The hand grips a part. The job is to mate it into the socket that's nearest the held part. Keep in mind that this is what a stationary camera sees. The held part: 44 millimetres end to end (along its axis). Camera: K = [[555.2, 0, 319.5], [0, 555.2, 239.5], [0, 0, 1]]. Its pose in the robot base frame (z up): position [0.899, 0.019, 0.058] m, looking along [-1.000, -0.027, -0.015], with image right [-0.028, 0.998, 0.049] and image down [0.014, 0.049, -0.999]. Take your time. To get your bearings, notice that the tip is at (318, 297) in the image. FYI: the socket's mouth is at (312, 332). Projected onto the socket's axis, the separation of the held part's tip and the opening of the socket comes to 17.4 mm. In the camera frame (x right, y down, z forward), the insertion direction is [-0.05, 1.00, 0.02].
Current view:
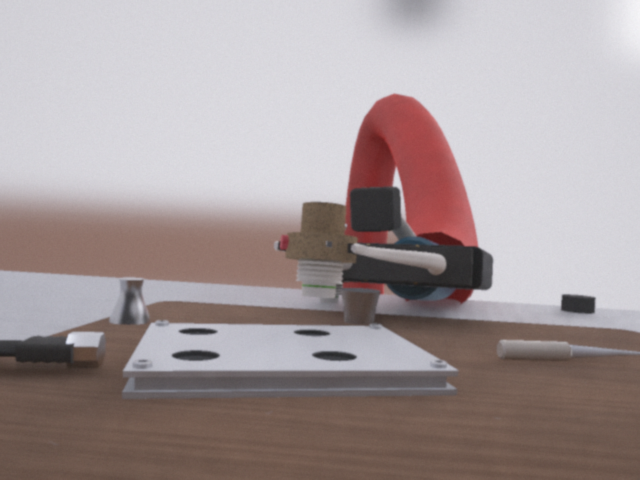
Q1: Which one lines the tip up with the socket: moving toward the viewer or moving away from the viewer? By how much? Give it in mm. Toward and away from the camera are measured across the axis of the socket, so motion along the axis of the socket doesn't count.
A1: Can't tell exactly from this view: somewhere between 1.0 mm toward and 10.0 mm away. A closer look or another angle would help.
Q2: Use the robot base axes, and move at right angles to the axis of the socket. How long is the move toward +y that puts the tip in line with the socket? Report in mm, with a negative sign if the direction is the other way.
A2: -2.2
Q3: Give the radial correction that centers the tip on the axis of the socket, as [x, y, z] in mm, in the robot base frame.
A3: [-1.1, -2.2, 0.0]
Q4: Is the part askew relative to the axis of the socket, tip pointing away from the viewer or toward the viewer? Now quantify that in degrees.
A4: 6° toward
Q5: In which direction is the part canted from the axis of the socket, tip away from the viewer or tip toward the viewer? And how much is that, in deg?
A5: 6° toward
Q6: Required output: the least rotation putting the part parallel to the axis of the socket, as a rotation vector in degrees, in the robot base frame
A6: [1, 6, 0]
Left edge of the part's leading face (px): (302, 296)
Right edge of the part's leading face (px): (334, 298)
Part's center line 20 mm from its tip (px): (321, 255)
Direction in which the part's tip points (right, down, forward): [-0.07, 0.99, -0.08]
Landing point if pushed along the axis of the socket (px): (316, 333)
